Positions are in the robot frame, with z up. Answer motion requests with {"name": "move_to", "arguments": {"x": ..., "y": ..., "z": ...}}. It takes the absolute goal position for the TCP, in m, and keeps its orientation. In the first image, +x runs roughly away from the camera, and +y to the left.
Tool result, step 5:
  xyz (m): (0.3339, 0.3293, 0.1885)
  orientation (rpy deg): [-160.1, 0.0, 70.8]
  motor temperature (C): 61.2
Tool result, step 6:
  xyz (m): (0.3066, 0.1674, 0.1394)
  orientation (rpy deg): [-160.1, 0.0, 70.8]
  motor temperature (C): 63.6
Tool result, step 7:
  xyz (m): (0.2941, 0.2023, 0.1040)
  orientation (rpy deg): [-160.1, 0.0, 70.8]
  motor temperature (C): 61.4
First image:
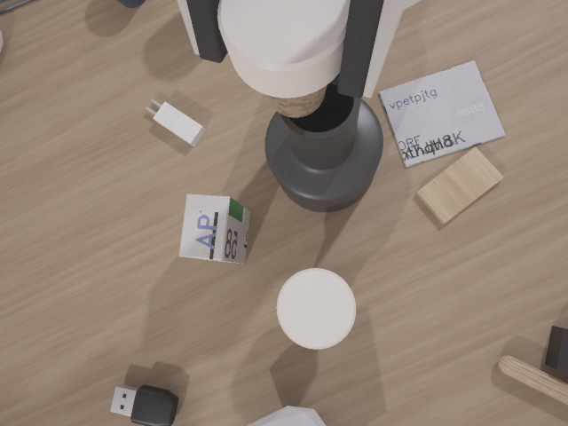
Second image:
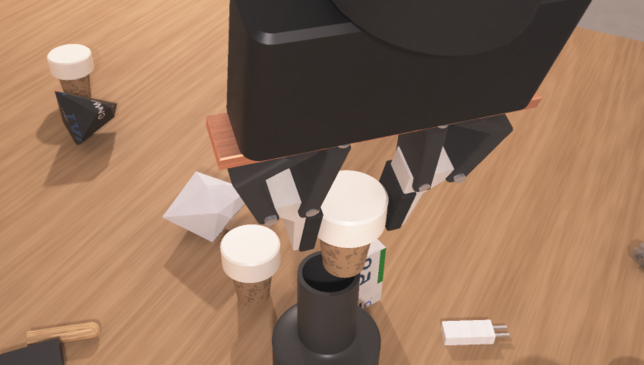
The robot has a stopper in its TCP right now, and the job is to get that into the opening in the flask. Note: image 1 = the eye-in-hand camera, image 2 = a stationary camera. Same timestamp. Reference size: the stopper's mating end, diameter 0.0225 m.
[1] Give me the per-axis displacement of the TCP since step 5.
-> (-0.0398, -0.1270, -0.0845)
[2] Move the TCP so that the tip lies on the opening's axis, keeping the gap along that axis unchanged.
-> {"name": "move_to", "arguments": {"x": 0.2926, "y": 0.1954, "z": 0.1040}}
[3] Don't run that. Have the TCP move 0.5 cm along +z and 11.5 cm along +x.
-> {"name": "move_to", "arguments": {"x": 0.4091, "y": 0.2023, "z": 0.1090}}
